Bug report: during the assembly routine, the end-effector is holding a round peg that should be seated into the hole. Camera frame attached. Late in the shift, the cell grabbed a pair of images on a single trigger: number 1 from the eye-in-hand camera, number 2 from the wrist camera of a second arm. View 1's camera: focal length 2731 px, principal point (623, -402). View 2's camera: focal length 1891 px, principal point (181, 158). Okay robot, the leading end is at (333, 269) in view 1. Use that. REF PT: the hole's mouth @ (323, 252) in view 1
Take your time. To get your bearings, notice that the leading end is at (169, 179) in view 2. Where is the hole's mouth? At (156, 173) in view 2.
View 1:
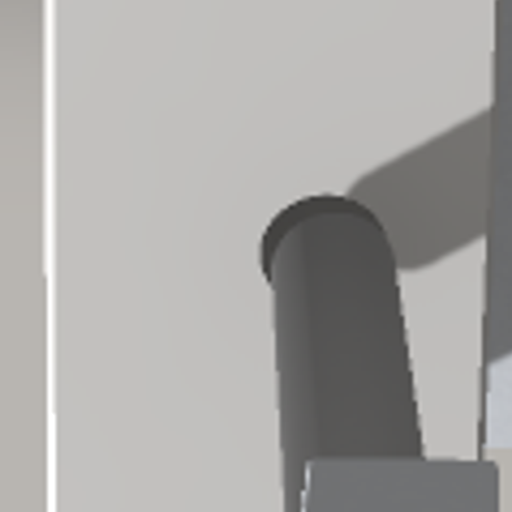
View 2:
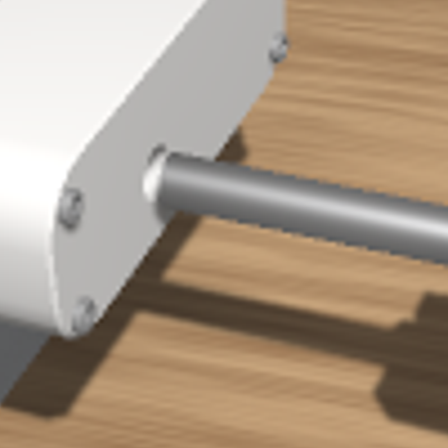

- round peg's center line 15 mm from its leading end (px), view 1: (344, 381)
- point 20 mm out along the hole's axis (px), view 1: (333, 412)
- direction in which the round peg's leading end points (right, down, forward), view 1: [-0.15, -0.22, 0.96]
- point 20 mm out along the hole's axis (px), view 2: (285, 200)
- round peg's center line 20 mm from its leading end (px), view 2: (299, 206)
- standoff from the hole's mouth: 2.0 mm
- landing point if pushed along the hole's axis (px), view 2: (156, 176)
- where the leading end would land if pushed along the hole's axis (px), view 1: (332, 254)
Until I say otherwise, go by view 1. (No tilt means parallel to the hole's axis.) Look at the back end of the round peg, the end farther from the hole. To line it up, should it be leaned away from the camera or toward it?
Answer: Away
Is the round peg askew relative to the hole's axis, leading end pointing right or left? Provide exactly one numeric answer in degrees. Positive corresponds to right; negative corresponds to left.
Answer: -1
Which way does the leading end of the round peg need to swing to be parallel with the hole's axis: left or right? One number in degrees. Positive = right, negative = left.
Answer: +1
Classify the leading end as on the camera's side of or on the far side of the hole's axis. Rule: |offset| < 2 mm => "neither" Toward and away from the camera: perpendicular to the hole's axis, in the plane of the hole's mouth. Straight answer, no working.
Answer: neither
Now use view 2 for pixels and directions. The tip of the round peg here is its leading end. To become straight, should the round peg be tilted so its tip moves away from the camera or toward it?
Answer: It should be tilted so its tip moves away from the camera.
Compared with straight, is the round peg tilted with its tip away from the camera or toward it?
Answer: It's tilted with its tip toward the camera.
